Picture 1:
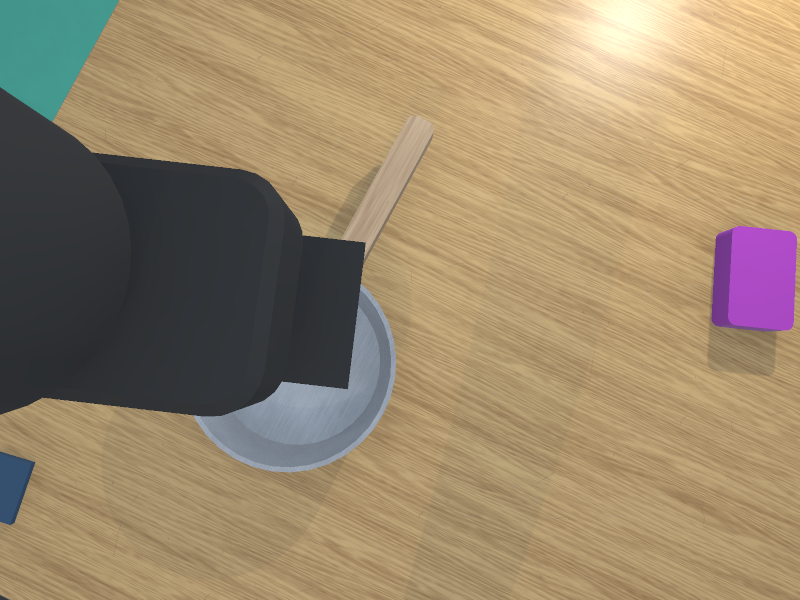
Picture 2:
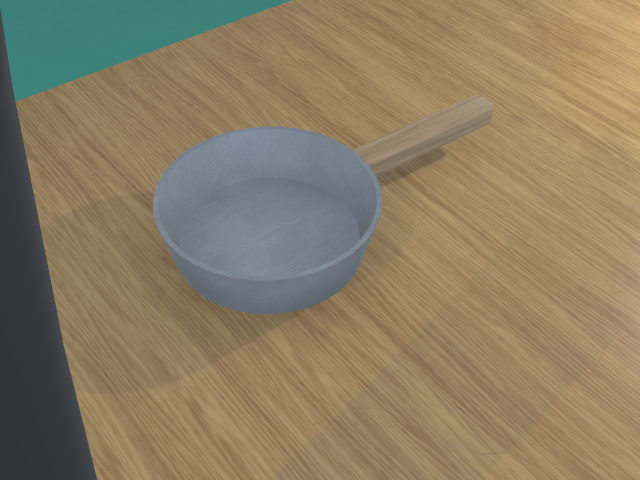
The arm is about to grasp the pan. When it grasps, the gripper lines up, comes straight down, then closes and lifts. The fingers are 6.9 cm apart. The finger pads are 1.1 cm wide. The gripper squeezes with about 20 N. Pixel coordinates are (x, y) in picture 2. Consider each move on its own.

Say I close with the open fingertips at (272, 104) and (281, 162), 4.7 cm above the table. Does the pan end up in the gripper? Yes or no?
No

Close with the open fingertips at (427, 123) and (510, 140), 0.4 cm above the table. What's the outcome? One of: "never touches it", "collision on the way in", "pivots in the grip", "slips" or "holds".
pivots in the grip
